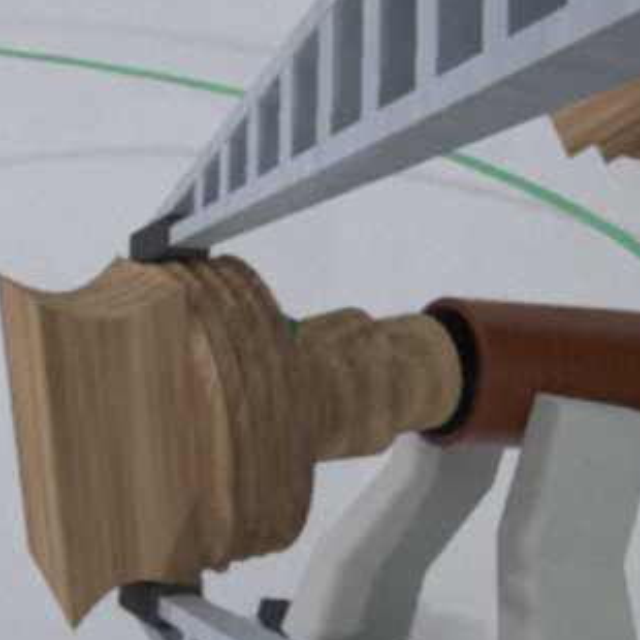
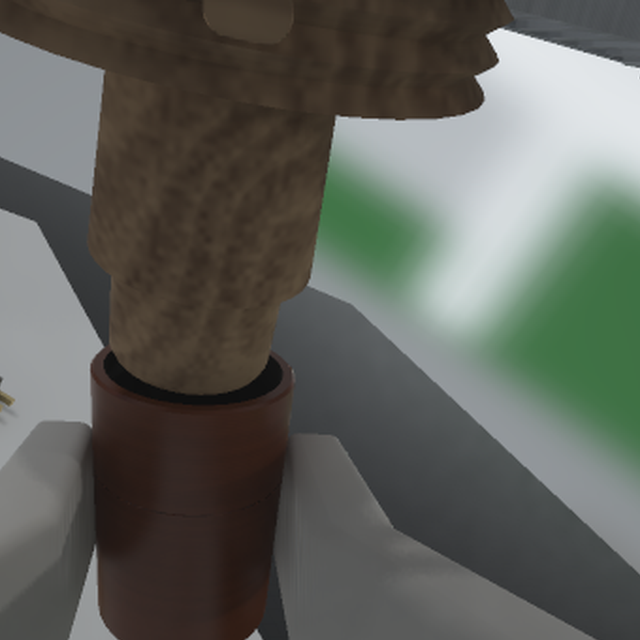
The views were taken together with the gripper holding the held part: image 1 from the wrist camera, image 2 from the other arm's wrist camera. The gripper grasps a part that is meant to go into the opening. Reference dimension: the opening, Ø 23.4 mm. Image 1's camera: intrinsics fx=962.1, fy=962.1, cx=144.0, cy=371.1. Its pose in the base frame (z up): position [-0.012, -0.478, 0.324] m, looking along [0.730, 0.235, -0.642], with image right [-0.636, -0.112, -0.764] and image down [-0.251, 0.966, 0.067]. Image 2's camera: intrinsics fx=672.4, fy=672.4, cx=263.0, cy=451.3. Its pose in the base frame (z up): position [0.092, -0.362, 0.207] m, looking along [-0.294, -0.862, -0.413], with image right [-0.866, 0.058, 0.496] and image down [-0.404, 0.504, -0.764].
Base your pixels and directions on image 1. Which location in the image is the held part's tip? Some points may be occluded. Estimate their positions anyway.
[425, 368]
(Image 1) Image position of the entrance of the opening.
[438, 371]
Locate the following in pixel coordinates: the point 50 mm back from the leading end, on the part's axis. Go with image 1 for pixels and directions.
[162, 419]
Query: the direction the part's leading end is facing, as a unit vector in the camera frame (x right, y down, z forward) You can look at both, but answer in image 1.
[0.94, -0.16, 0.31]
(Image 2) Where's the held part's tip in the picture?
[189, 349]
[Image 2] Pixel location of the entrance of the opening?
[194, 365]
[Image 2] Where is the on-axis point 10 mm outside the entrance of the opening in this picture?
[198, 291]
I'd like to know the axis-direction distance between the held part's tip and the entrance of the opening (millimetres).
2.2 mm
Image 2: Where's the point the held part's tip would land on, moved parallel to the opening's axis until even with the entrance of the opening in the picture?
[188, 364]
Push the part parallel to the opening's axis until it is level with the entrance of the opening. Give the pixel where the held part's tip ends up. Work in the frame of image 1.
[436, 369]
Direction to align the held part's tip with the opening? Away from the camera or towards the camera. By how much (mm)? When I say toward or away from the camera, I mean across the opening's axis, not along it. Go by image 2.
Towards, 0.2 mm
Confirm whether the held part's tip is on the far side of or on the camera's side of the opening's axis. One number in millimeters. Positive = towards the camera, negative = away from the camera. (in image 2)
-0.2
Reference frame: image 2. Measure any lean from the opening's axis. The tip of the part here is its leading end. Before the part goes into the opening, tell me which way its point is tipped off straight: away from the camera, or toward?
Away
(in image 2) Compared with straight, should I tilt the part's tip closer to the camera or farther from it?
Closer to the camera.
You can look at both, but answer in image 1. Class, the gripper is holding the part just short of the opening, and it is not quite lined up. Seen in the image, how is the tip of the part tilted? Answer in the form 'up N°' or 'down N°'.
up 12°
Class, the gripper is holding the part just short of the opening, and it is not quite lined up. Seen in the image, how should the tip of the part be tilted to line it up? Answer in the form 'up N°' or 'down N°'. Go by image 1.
down 12°
